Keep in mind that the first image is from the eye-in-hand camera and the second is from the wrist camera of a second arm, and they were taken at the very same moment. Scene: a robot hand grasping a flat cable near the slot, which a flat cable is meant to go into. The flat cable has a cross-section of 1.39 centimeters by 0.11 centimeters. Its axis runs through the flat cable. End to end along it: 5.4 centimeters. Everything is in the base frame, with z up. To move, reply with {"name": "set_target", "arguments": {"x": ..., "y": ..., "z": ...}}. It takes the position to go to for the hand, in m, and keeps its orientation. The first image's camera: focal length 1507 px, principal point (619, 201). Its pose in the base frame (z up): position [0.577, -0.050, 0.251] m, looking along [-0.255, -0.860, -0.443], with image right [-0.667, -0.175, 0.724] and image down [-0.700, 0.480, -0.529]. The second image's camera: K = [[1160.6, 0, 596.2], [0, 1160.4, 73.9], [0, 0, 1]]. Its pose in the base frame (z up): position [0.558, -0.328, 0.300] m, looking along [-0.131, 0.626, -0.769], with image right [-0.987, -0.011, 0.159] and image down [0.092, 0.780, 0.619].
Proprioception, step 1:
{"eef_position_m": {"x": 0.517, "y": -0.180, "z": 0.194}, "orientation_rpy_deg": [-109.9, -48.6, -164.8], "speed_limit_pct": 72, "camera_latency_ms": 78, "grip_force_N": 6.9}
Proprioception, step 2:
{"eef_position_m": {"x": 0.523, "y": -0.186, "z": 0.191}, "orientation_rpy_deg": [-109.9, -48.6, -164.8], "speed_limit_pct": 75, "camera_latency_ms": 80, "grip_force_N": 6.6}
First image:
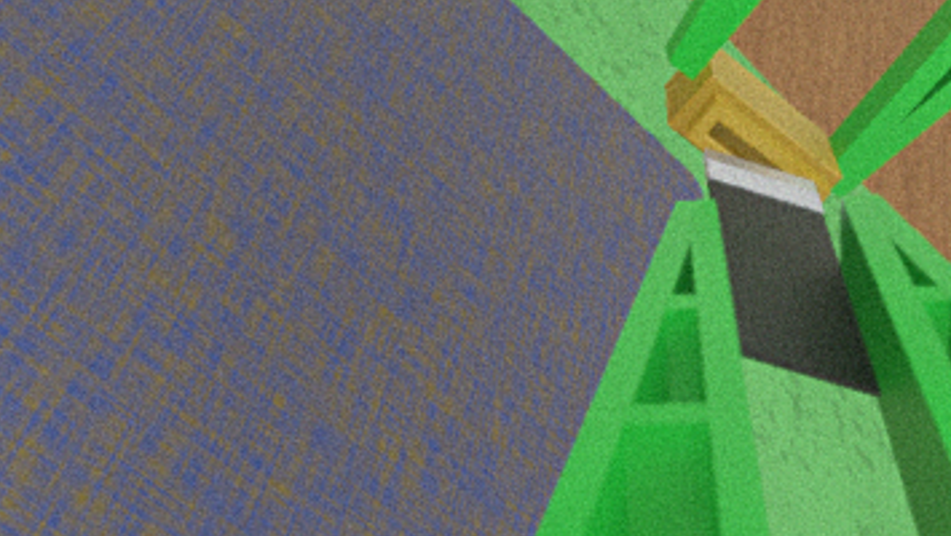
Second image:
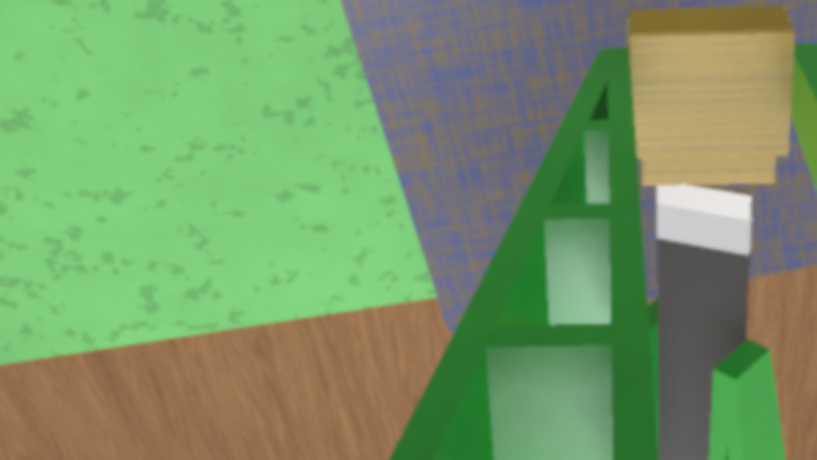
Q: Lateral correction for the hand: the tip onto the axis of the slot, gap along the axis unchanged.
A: {"name": "set_target", "arguments": {"x": 0.523, "y": -0.186, "z": 0.191}}

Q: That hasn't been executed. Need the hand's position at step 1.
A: {"x": 0.517, "y": -0.180, "z": 0.194}

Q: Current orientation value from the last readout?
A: [-109.9, -48.6, -164.8]

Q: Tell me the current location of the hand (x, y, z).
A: {"x": 0.523, "y": -0.186, "z": 0.191}
